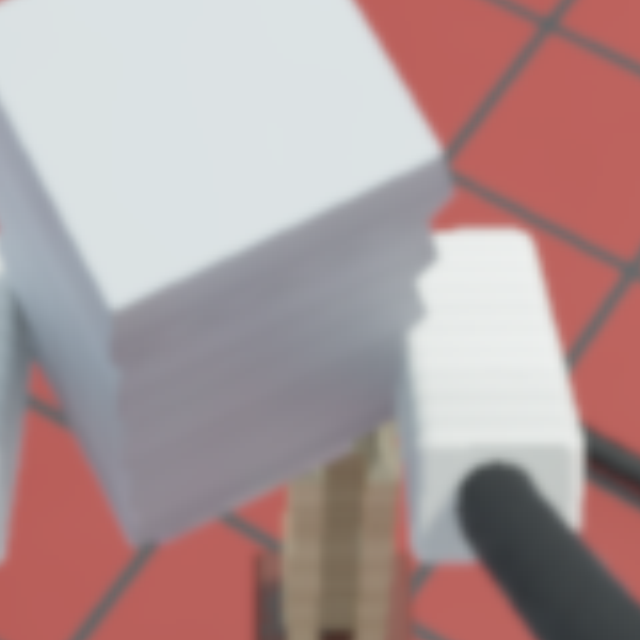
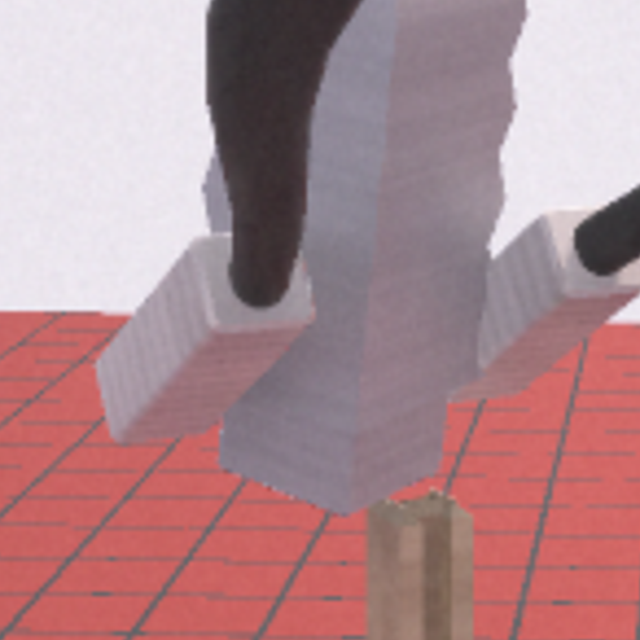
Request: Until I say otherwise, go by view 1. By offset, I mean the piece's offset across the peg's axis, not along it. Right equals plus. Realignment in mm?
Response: 9.1 mm
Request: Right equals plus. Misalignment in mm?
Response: -9.1 mm
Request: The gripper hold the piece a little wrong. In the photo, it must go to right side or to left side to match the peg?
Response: Right side
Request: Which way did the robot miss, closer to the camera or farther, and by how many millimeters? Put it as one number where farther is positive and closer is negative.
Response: -0.8 mm
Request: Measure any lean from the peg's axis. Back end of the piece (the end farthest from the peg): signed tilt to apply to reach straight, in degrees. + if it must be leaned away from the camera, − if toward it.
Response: 11°
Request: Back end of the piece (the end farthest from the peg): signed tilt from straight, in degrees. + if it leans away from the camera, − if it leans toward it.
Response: -11°
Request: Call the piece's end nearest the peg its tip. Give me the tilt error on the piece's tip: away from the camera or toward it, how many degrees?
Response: Away from the camera, 11°
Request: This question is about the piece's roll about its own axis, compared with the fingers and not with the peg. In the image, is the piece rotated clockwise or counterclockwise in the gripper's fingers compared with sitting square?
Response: counterclockwise
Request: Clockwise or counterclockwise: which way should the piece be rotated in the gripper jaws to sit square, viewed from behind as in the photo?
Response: Clockwise
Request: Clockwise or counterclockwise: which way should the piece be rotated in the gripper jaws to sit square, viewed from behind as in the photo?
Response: Clockwise
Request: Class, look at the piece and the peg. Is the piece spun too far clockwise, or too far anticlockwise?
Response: anticlockwise
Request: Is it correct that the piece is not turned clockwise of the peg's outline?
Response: Yes
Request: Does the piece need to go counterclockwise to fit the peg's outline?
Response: No
